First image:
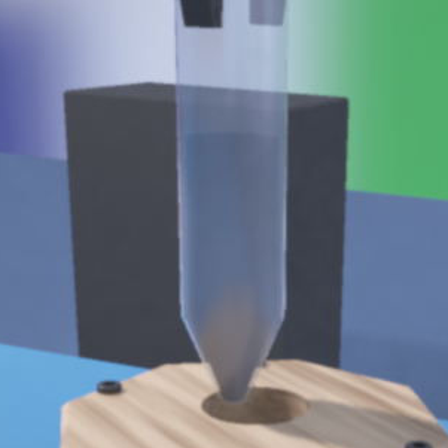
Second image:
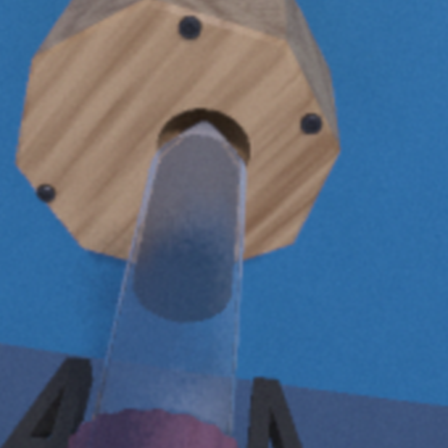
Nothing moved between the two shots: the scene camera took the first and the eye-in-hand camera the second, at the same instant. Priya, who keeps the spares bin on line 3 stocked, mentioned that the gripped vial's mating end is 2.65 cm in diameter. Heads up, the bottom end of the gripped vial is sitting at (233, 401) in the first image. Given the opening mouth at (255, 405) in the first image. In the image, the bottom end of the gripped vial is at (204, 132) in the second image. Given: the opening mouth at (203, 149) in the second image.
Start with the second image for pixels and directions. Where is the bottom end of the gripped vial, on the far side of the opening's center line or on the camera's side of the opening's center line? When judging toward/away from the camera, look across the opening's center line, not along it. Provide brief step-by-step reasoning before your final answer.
The second image: tip at (204, 132), opening at (203, 149)
The first image: tip at (233, 401), opening at (255, 405)
Let g be the gap along the axis, d the offset away from the second image's camera, and s the offset to the right in the second image
s ≈ -0.6 mm
In the second image it looks -5.2 mm out along the axis: 0.54 g + 0.84 d = -5.2
In the first image it looks 1.0 mm out along the axis: 0.93 g - 0.17 d + 0.32 s = 1.0
Solving: g = 0.1 mm, d = -6.3 mm
So: camera's side
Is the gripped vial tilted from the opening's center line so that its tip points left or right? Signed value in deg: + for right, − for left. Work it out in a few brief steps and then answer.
Tip at (204, 132)
50 mm back along its center line: (189, 236)
If it were straight, that would be at (186, 237)
The difference has a component of 2.8 px right
At about 4.11 px/mm, that's 2.8 / 4.11 = 0.7 mm
Its tail end leans asin(0.7 / 50) = 1° that way, so its tip points left
So: -1
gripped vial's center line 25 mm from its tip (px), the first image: (233, 309)
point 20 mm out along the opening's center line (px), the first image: (256, 332)
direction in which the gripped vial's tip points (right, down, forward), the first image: [-0.04, 0.94, 0.35]
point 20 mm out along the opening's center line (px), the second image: (197, 187)
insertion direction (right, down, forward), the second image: [0.11, -0.71, 0.69]
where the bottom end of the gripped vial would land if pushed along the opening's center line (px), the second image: (204, 131)
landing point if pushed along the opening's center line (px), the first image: (233, 401)
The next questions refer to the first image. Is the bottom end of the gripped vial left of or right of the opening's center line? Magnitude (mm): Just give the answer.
5.8 mm left
